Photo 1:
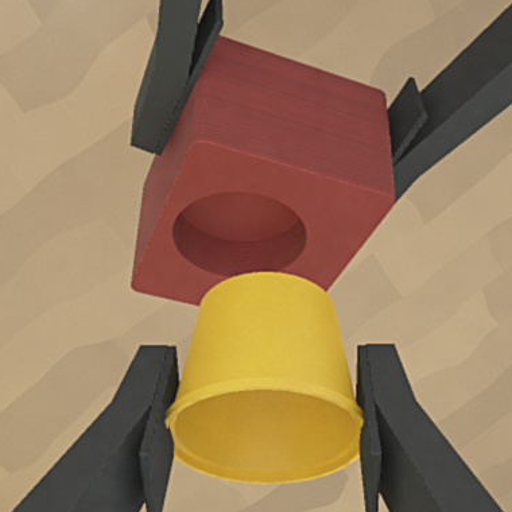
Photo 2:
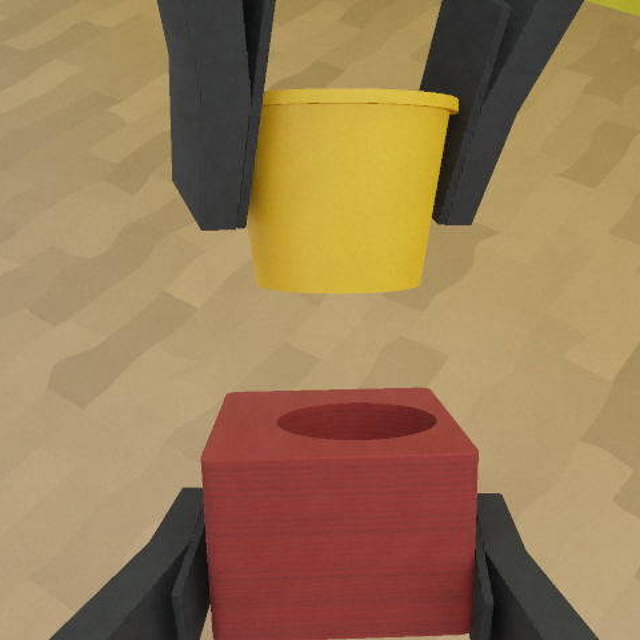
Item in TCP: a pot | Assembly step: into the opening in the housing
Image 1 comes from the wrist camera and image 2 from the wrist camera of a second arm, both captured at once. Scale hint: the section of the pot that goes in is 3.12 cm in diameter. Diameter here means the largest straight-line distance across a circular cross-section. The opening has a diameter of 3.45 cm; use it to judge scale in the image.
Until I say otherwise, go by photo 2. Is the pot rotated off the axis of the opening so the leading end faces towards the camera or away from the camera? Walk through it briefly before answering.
If it were straight, the pot would be seen about 86° from end-on
It's seen about 84° from end-on
Its tail end leans 86 - 84 = 2° towards the camera, so its leading end points away from the camera
=> away
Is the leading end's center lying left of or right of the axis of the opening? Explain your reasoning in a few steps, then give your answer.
Leading end at [338, 283], opening at [356, 419]
Gap along the axis ≈ 29.5 mm
Pushed straight in, it lands at [340, 432]
Its miss has a component of 16.4 px left
Scale that way ≈ 4.77 px/mm
Offset = 16.4 / 4.77 = 3.4 mm
=> left
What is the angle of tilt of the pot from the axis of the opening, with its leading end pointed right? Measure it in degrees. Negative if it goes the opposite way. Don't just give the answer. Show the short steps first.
Leading end at [338, 283]
30 mm back along its center line: [338, 113]
If it were straight, that would be at [336, 114]
The difference has a component of 2.3 px right
At about 5.53 px/mm, that's 2.3 / 5.53 = 0.4 mm
Its tail end leans asin(0.4 / 30) = 1° that way, so its leading end points left
=> -1
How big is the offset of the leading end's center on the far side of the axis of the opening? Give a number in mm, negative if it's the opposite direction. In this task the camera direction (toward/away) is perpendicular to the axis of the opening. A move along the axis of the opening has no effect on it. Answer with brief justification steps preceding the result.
Photo 2: leading end at [338, 283], opening at [356, 419]
Photo 1: leading end at [267, 315], opening at [239, 237]
Let g be the gap along the axis, d the offset away from photo 2's camera, and s the offset to the right in photo 2
s ≈ -3.4 mm
In photo 2 it looks 26.2 mm out along the axis: 0.97 g + 0.23 d = 26.2
In photo 1 it looks 17.3 mm out along the axis: 0.78 g + 0.59 d - 0.23 s = 17.3
Solving: g = 29.7 mm, d = -11.2 mm
=> -11.2
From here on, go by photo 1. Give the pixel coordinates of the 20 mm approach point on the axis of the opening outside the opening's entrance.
[236, 301]
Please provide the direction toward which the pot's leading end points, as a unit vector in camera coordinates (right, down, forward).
[0.00, -0.82, 0.57]
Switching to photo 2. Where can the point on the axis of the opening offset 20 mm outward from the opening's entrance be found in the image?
[356, 326]
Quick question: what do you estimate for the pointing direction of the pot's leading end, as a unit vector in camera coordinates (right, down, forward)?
[0.00, 0.94, 0.34]
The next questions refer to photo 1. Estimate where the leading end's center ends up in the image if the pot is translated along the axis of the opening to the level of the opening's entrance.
[269, 216]
